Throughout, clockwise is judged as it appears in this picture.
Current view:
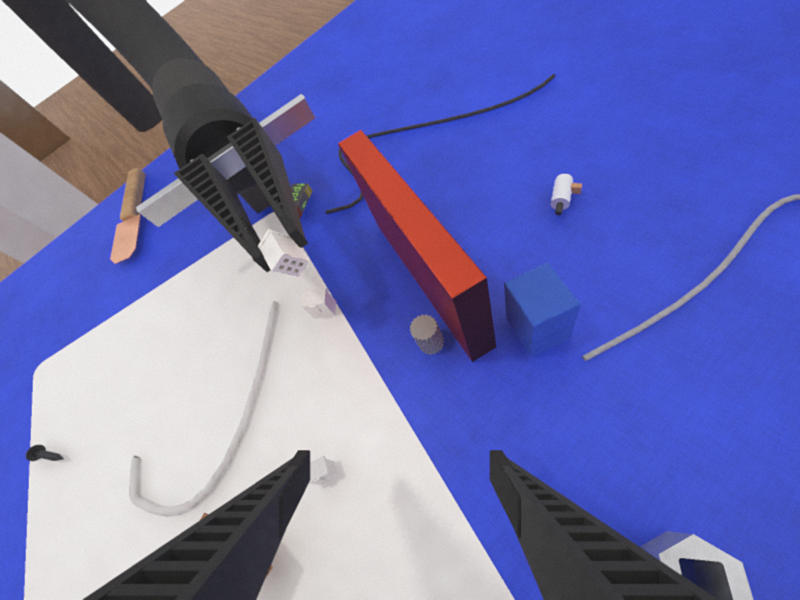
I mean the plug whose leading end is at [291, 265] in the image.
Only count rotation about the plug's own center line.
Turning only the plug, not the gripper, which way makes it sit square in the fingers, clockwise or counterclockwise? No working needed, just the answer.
clockwise
